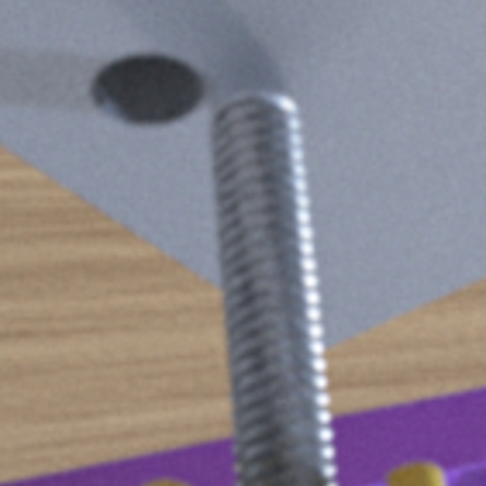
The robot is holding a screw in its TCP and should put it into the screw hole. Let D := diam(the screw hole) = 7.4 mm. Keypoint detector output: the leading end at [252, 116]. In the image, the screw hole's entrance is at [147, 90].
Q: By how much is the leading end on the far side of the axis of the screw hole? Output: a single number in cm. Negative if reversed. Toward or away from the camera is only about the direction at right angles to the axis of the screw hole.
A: +0.10
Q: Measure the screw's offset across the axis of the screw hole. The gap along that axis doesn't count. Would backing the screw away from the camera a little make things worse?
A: Yes
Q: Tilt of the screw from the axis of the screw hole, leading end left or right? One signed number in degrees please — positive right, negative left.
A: -1
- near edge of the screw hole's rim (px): [144, 53]
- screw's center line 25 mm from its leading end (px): [282, 450]
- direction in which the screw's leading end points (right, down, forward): [-0.09, -0.89, 0.45]
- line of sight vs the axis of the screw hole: 51°
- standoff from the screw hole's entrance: 0.16 cm
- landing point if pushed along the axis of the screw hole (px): [251, 97]
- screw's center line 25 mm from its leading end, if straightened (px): [273, 450]
